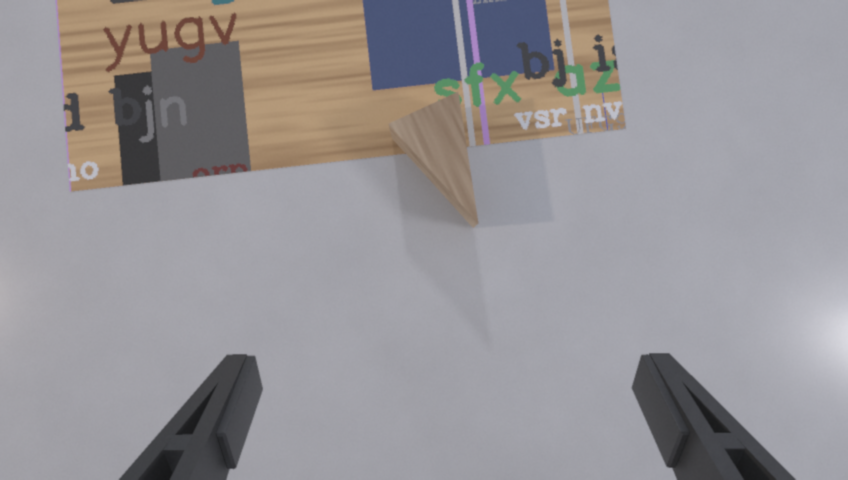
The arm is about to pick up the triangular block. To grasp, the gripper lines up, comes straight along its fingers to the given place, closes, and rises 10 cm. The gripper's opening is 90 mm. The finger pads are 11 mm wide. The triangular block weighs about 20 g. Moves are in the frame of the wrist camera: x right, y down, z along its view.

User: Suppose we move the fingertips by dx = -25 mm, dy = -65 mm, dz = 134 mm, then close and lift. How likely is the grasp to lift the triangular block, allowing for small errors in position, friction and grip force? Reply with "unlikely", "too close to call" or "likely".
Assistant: too close to call

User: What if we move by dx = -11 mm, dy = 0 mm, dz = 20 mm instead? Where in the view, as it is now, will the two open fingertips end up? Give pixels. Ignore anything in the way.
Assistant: (243, 351) and (566, 350)
